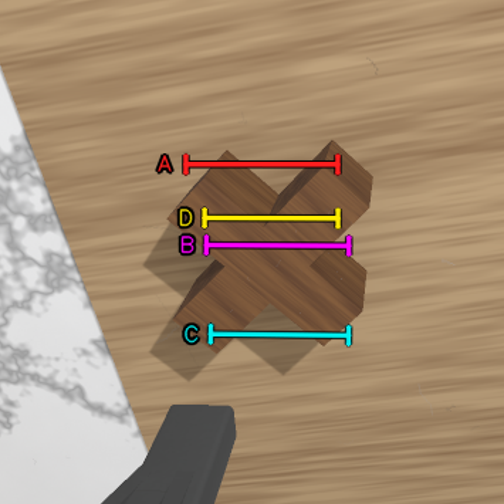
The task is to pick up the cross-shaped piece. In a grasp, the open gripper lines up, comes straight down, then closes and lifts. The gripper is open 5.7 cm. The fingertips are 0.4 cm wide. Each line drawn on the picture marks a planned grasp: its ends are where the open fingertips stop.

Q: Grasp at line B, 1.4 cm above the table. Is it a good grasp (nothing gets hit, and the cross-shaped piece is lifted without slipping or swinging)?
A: Yes
